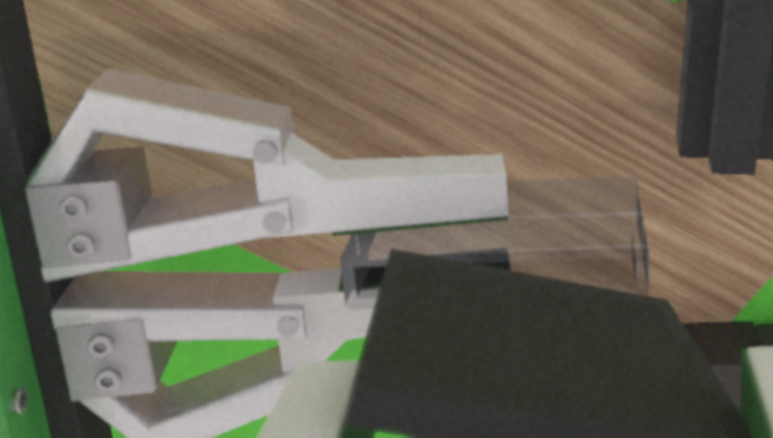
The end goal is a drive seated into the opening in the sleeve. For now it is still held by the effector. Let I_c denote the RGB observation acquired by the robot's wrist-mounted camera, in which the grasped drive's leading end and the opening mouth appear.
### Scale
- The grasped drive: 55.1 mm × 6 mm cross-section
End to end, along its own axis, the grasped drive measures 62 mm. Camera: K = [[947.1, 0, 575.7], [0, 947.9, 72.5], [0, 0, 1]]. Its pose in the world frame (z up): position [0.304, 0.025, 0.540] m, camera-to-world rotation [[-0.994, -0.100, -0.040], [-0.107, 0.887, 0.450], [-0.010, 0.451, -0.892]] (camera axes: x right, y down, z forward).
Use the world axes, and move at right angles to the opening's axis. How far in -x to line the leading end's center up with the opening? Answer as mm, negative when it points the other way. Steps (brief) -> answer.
Move right ≈ -6.7 mm, along [-1.00, 0.01, 0.00]
Move away from the camera ≈ 1.1 mm, along [0.01, 0.98, 0.17]
x: -6.7 × -1.0 + 1.1 × 0.01 = 6.7 mm
Answer: -6.7
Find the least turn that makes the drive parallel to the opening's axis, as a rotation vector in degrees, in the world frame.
[-12, 5, 1]
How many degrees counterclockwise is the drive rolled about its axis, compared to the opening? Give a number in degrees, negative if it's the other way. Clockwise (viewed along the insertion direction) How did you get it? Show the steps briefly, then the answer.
Across its leading end, its midline runs from (391, 263) to (660, 312)
Matched to the opening, that would run from (388, 299) to (664, 277)
So it's rolled about 15° clockwise
Answer: -15
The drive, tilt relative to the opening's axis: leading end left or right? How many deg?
5° left
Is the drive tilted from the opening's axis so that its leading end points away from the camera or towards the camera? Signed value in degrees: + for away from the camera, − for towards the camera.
+12
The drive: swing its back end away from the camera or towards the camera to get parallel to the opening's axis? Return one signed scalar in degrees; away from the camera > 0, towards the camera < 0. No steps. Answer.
+12
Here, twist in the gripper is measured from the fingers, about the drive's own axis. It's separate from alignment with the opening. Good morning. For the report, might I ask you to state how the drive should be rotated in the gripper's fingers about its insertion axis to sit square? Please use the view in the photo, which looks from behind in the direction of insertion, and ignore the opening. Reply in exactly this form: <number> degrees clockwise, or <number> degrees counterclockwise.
15 degrees counterclockwise
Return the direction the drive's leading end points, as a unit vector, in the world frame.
[0.08, 0.38, -0.92]
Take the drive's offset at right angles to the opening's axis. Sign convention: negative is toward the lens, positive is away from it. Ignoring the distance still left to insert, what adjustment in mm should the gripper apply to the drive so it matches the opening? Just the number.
1.1
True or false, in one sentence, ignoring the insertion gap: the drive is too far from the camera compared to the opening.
False, it is not too far from the camera.
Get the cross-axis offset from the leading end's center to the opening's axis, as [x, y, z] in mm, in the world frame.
[6.7, 1.1, 0.2]
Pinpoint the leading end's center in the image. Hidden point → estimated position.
(528, 288)
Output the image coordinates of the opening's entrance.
(495, 278)
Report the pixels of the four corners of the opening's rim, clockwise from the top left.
(353, 266), (635, 257), (636, 289), (357, 298)
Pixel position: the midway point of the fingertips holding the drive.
(556, 388)
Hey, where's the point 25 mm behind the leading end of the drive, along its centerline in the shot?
(538, 335)
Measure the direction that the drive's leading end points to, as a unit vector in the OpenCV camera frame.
[-0.11, -0.09, 0.99]
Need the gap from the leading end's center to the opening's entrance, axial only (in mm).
4.6
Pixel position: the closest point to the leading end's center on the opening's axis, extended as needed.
(493, 290)
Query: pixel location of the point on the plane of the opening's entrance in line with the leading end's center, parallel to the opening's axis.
(529, 276)
